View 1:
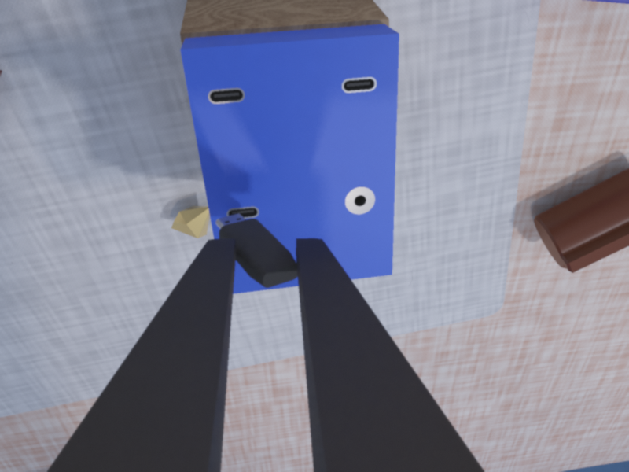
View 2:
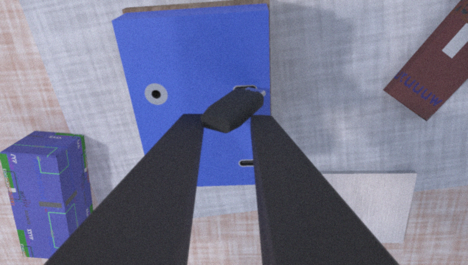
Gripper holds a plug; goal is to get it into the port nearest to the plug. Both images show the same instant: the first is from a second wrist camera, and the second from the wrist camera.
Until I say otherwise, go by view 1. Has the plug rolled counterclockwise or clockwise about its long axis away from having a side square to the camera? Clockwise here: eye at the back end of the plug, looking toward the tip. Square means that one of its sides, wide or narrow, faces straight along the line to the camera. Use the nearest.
clockwise
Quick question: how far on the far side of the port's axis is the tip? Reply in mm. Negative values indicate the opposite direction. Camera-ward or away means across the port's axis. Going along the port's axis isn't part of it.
0.7
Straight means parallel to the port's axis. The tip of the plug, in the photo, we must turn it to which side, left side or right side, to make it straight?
right
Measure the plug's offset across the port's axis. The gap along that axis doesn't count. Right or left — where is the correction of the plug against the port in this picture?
Right
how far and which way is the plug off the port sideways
4.2 mm left
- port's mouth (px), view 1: (242, 213)
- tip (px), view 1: (228, 219)
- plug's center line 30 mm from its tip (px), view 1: (276, 271)
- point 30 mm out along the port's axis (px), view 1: (244, 268)
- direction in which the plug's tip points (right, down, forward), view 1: [-0.54, -0.47, 0.70]
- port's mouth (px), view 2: (245, 89)
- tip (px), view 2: (256, 91)
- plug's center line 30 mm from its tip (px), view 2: (218, 120)
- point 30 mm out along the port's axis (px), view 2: (244, 125)
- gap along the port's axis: 2.7 mm
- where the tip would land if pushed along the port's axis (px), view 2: (255, 88)
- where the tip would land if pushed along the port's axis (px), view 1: (228, 214)
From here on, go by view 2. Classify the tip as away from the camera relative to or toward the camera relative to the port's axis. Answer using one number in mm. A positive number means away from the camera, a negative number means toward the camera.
-0.2
